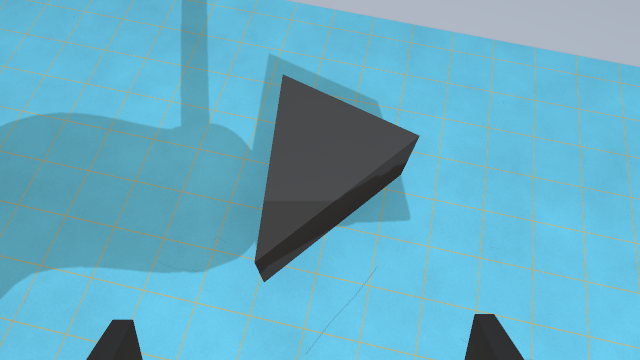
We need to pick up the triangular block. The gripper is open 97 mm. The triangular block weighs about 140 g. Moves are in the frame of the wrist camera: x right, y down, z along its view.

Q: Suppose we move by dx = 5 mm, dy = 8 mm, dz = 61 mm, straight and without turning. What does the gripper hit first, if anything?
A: Nothing
